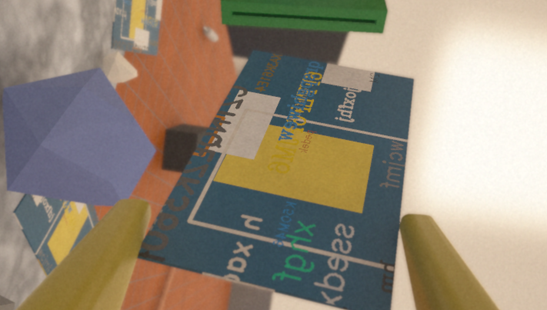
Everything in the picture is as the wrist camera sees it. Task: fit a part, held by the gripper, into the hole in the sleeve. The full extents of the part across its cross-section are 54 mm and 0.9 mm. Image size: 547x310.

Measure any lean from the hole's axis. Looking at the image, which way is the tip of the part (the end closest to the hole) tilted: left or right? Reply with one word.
right
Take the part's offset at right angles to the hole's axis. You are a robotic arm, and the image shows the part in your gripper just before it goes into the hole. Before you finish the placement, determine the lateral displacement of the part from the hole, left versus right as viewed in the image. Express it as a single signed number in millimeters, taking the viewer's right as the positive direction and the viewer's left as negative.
+9.5 mm
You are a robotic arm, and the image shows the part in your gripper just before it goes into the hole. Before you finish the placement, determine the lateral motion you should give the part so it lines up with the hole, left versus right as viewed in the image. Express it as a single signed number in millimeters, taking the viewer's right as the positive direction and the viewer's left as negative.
-9.5 mm
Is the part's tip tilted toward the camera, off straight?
No.
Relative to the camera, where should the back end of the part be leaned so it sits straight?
Away from the camera
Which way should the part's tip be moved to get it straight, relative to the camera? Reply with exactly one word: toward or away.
toward
